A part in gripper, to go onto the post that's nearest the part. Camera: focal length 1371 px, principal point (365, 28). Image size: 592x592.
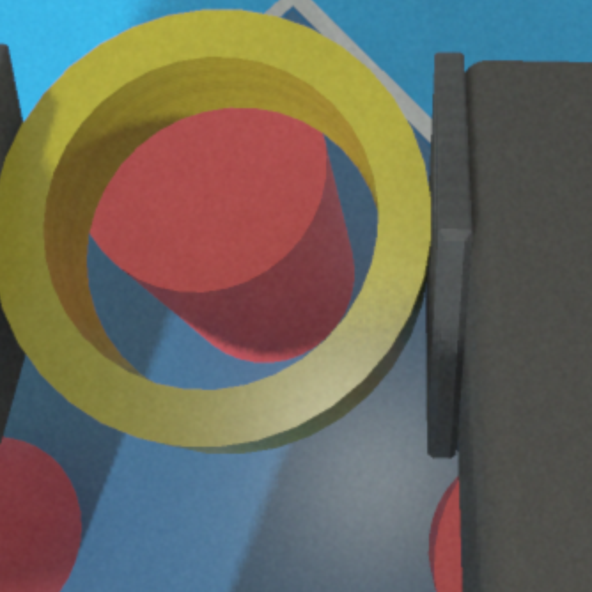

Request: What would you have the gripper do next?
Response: Move the part 0.51 cm to the left and 1.02 cm toward the top of the picture. Then push it straight on.
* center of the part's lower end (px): (234, 250)
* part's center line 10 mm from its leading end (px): (216, 225)
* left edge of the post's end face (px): (75, 165)
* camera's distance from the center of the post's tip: 12.4 cm
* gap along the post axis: 1.35 cm
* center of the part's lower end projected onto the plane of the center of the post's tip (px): (253, 278)
